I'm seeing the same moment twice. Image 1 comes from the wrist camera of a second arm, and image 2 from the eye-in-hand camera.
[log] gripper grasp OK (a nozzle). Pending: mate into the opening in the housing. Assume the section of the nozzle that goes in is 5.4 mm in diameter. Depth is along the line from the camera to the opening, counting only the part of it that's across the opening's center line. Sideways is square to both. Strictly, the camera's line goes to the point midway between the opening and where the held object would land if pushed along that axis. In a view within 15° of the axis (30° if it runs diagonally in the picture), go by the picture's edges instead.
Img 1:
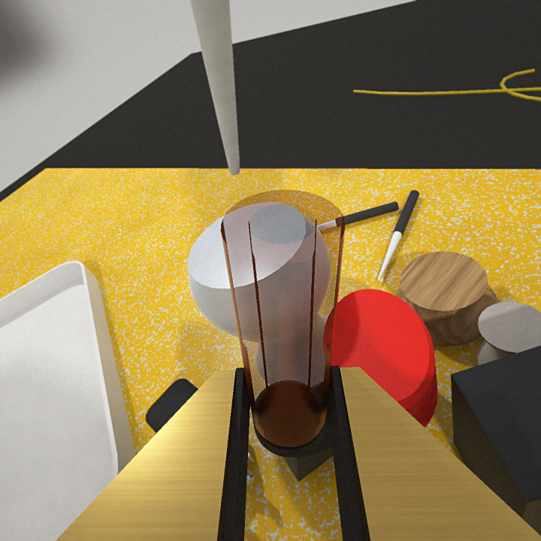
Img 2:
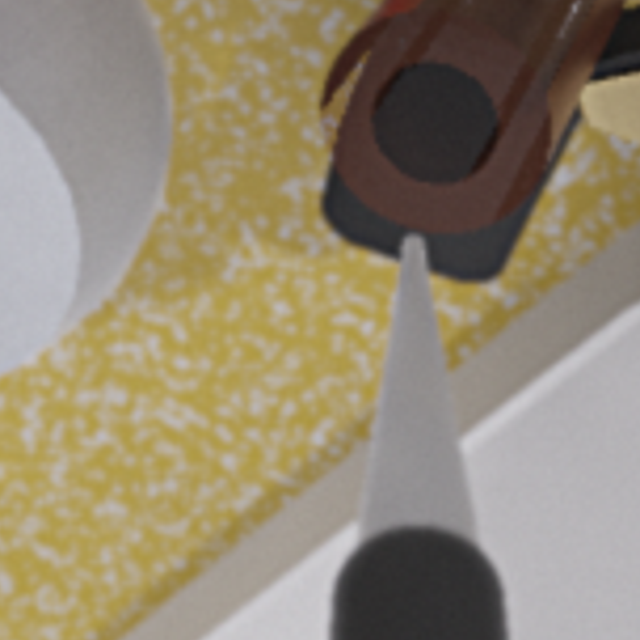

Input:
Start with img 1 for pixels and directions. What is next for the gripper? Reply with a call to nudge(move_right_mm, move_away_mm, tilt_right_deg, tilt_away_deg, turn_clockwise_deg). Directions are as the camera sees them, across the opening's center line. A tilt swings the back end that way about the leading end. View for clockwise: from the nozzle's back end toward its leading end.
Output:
nudge(4.7, -2.0, 0, 15, 0)
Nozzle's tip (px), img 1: (234, 171)
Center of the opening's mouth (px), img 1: (282, 222)
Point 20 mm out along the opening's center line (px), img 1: (275, 8)
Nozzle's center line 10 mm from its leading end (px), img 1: (221, 82)
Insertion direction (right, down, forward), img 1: [0.05, 0.73, 0.68]
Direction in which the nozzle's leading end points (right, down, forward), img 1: [0.03, 0.53, 0.85]
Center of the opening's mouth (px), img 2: (434, 123)
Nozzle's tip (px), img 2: (413, 243)
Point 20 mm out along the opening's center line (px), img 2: (343, 267)
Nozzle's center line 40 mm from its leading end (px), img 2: (417, 571)
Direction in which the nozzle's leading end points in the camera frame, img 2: [0.05, -0.31, 0.95]
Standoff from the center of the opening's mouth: 5.6 mm
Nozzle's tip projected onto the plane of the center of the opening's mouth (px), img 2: (435, 204)
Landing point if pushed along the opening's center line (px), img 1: (240, 215)
